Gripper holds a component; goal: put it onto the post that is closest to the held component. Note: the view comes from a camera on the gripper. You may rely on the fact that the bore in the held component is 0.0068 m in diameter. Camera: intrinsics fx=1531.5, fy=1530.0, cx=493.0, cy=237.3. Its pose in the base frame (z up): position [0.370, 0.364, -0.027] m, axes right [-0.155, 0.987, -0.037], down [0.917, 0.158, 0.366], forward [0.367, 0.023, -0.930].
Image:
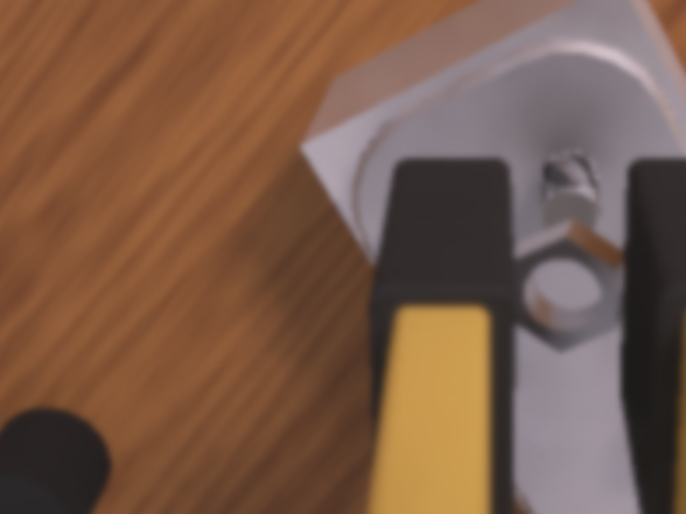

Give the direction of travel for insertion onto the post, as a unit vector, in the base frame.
[0.00, 0.00, -1.00]

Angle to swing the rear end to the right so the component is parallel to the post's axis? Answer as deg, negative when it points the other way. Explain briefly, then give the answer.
Leading end at (571, 274)
10 mm back along its center line: (553, 317)
If it were straight, that would be at (572, 320)
The difference has a component of 18.9 px to the left
At about 11.86 px/mm, that's 18.9 / 11.86 = 1.6 mm
Its rear end leans asin(1.6 / 10) = 9° that way, so its leading end points to the right
Final answer: +9

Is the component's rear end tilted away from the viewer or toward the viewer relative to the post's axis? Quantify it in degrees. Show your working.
Leading end at (571, 274)
10 mm back along its center line: (553, 317)
If it were straight, that would be at (572, 320)
The difference has a component of 2.9 px toward the viewer
At about 10.79 px/mm, that's 2.9 / 10.79 = 0.3 mm
Its rear end leans asin(0.3 / 10) = 2° that way, so its leading end points away from the viewer
Final answer: 2° toward

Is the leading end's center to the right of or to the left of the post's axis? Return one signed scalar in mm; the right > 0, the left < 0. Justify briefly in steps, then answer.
Leading end at (571, 274), post at (570, 215)
Gap along the axis ≈ 15.0 mm
Pushed straight on, it lands at (569, 216)
Its miss has a component of 0.4 px to the left
Scale that way ≈ 10.06 px/mm
Offset = 0.4 / 10.06 = 0.0 mm
Final answer: 0.0

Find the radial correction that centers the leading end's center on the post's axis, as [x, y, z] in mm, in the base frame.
[-0.1, 0.0, 0.0]

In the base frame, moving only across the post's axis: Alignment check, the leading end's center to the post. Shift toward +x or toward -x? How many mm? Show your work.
Move to the right ≈ 0.0 mm, along [-0.20, 0.98, 0.00]
Move away from the viewer ≈ -0.1 mm, along [0.98, 0.20, 0.00]
x: 0.0 × -0.2 + -0.1 × 0.98 = -0.1 mm
Final answer: 0.1 mm -x

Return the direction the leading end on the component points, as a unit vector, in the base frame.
[-0.01, 0.16, -0.99]
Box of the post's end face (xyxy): [541, 188, 599, 242]
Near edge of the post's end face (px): (569, 188)
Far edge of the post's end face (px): (570, 242)
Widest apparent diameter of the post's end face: 58 px
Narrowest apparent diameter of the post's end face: 54 px
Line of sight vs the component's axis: 23°
